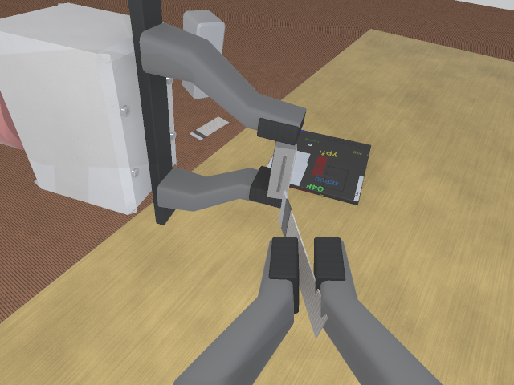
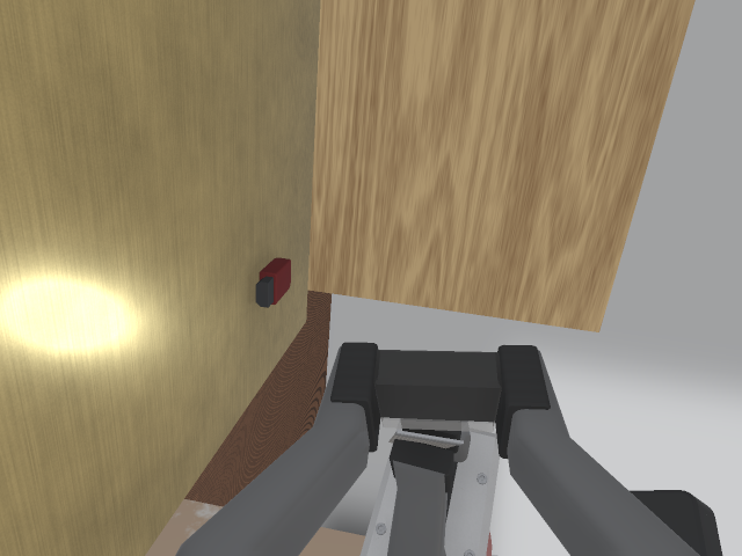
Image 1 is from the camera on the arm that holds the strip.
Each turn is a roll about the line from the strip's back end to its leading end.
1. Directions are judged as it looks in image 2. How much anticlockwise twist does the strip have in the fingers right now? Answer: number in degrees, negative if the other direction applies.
10
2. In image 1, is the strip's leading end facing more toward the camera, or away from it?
Away
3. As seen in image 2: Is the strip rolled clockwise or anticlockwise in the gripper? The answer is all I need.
Anticlockwise
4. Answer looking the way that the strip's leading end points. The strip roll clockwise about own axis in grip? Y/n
Yes
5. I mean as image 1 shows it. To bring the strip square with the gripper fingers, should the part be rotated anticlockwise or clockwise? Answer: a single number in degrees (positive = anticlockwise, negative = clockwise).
10
